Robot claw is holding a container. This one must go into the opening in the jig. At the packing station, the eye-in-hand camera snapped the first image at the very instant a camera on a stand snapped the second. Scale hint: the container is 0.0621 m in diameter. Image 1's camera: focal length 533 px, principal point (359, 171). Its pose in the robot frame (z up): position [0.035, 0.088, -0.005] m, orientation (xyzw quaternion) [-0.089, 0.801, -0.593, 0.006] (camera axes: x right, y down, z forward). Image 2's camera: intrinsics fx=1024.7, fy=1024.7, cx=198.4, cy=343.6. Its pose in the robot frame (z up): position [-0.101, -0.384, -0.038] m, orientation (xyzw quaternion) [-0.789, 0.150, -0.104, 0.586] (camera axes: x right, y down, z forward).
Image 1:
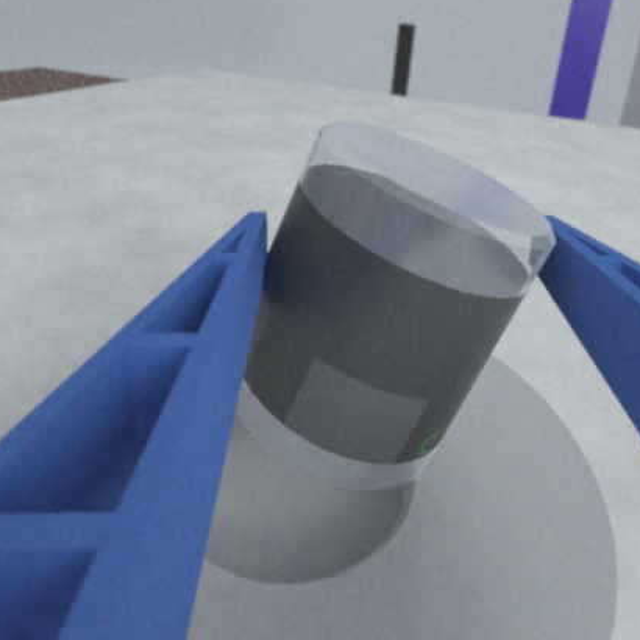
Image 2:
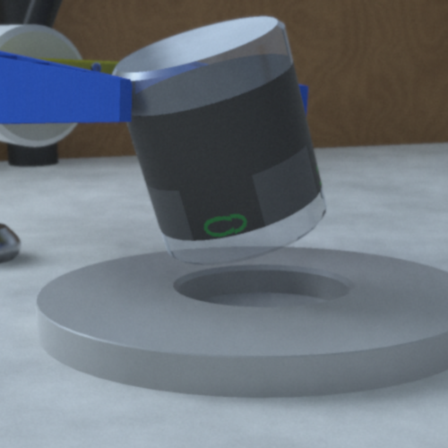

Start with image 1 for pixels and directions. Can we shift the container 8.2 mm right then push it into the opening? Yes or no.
No. That move goes the wrong way. Swing the container's tail end 18° left, pivoting on its leading end. Move the container 8.2 mm left. Then guide it straight in.
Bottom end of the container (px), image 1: (329, 395)
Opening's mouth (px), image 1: (294, 459)
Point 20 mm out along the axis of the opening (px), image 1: (298, 402)
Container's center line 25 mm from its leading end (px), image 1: (364, 323)
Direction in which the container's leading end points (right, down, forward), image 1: [-0.40, 0.88, 0.26]
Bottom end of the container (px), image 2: (246, 230)
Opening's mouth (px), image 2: (263, 284)
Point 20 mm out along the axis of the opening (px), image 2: (263, 233)
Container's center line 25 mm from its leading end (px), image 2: (229, 167)
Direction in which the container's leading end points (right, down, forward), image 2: [0.27, 0.86, 0.43]
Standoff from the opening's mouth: 22.1 mm
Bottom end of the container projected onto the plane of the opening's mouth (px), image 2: (246, 287)
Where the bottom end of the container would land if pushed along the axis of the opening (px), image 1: (323, 458)

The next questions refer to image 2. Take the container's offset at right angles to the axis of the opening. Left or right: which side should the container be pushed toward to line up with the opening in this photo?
right

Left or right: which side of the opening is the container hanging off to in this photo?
left

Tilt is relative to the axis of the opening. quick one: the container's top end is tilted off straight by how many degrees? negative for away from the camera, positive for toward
+11°

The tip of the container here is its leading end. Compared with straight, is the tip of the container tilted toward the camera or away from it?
The tip is tilted 11° away from the camera.
